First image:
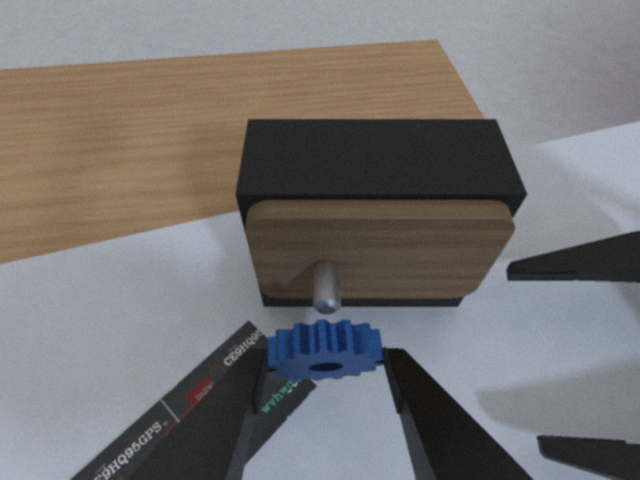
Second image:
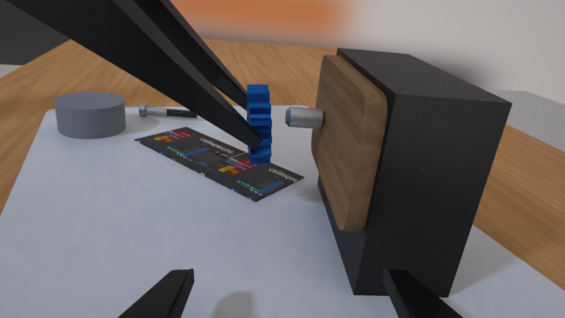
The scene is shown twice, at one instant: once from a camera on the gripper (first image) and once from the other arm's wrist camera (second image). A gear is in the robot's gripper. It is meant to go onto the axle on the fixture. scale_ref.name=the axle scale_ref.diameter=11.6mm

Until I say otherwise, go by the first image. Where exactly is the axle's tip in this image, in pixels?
[326, 310]
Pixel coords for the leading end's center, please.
[324, 339]
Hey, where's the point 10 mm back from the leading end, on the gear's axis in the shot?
[325, 363]
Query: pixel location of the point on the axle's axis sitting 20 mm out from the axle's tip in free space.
[327, 358]
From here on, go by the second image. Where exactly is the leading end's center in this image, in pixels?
[267, 124]
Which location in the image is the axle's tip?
[286, 116]
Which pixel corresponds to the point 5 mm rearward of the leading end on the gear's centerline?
[259, 124]
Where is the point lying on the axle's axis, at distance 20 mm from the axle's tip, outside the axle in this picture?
[251, 114]
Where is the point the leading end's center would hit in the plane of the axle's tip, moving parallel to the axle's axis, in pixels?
[284, 125]
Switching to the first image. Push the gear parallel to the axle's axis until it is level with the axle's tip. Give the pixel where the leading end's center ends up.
[324, 317]
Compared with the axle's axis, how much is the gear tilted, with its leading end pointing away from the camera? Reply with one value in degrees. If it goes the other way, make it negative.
-4
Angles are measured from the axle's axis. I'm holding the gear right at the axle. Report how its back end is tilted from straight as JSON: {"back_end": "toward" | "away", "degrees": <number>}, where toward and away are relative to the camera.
{"back_end": "away", "degrees": 4}
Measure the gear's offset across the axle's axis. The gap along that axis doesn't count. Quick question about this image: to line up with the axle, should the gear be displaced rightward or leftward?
It should be displaced rightward.
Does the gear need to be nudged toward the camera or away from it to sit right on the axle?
Toward it
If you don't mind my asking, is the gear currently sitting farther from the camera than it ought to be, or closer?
farther
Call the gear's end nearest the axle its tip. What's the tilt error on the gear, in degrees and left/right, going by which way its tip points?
3° left
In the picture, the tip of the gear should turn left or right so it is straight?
right
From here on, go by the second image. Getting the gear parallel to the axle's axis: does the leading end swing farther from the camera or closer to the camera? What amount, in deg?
Closer, 2 deg
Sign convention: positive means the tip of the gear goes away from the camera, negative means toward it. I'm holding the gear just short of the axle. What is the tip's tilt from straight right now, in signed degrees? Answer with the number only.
2
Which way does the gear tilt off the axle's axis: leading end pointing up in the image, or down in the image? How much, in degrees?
Up, 5 deg
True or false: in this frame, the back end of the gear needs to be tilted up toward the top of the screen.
True
